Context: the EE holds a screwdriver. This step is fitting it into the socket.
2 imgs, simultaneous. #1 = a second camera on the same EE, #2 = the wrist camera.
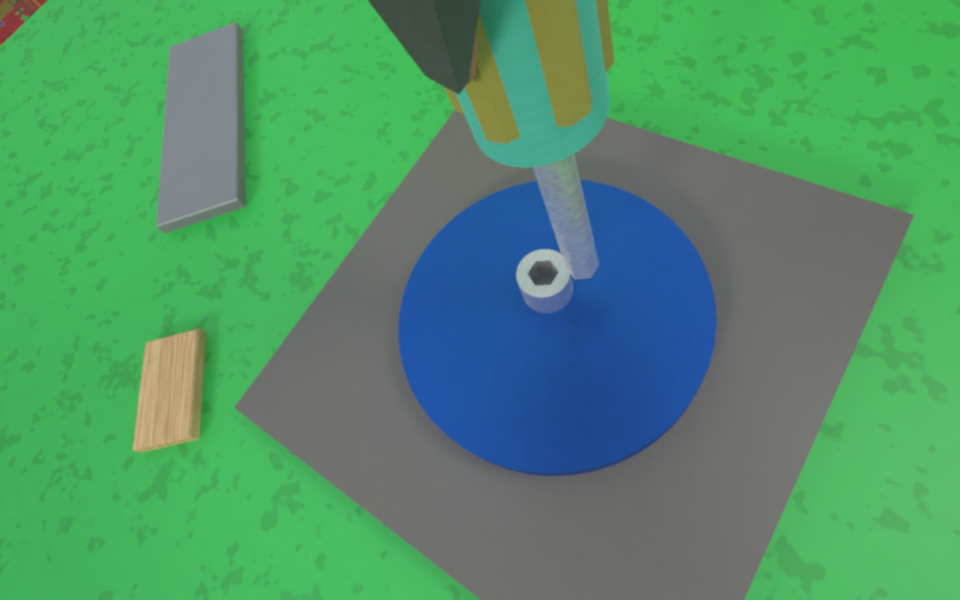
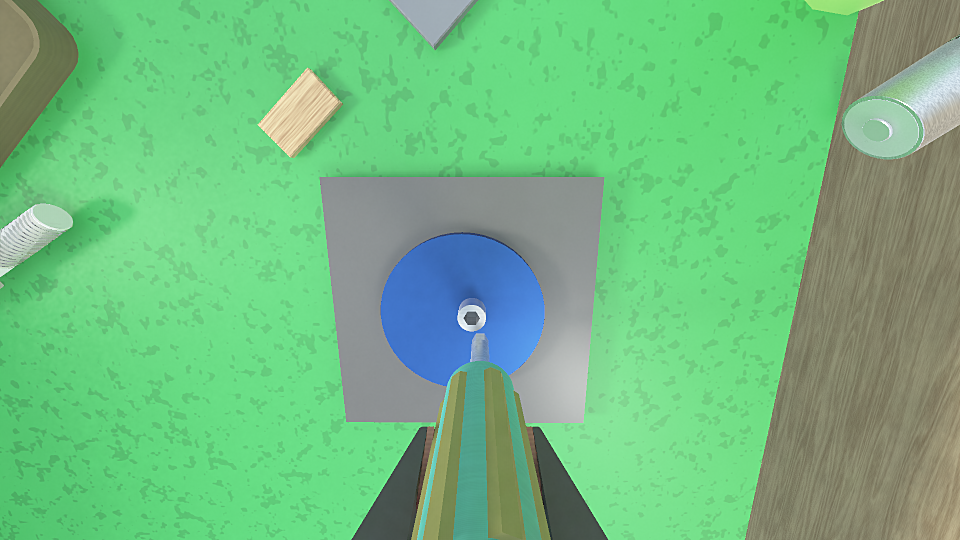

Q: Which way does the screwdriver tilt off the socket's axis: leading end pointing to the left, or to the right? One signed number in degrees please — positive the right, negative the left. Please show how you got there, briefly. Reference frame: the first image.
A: Leading end at (583, 267)
50 mm back along its center line: (543, 125)
If it were straight, that would be at (567, 134)
The difference has a component of 22.0 px to the left
At about 5.9 px/mm, that's 22.0 / 5.9 = 3.7 mm
Its tail end leans asin(3.7 / 50) = 4° that way, so its leading end points to the right
Final answer: 4
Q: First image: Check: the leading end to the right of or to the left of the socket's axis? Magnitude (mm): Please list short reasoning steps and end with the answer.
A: Leading end at (583, 267), socket at (543, 272)
Gap along the axis ≈ 4.2 mm
Pushed straight in, it lands at (583, 274)
Its miss has a component of 39.8 px to the right
Scale that way ≈ 3.86 px/mm
Offset = 39.8 / 3.86 = 10.3 mm
Final answer: 10.3 mm right
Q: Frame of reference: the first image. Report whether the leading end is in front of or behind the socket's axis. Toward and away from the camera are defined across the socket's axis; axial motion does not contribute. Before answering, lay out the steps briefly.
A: The first image: leading end at (583, 267), socket at (543, 272)
The second image: leading end at (480, 339), socket at (471, 318)
Let g be the gap along the axis, d the offset away from the first image's camera, and s the offset to the right in the first image
s ≈ 10.3 mm
In the first image it looks -1.3 mm out along the axis: 0.46 g + 0.88 d - 0.07 s = -1.3
In the second image it looks 10.3 mm out along the axis: 0.38 g - 0.63 d + 0.67 s = 10.3
Solving: g = 4.2 mm, d = -2.9 mm
Final answer: in front
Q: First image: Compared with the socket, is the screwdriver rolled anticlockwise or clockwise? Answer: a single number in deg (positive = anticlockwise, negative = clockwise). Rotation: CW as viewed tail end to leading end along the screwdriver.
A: 0
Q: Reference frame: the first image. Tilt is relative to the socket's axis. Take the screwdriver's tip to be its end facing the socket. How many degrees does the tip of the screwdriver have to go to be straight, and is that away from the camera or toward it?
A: 4°, away from the camera
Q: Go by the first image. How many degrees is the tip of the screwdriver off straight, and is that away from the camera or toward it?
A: 4°, toward the camera
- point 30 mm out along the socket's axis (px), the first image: (526, 210)
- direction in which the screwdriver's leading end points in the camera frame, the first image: [0.30, 0.45, 0.84]
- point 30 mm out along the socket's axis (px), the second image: (469, 345)
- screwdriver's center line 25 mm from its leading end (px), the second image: (480, 360)
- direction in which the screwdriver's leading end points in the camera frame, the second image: [0.00, -0.15, 0.99]
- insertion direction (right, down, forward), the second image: [0.01, -0.25, 0.97]
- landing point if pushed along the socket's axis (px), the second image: (480, 336)
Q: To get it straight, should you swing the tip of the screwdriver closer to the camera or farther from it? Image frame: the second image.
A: closer
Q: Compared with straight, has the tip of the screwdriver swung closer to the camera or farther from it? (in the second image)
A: farther
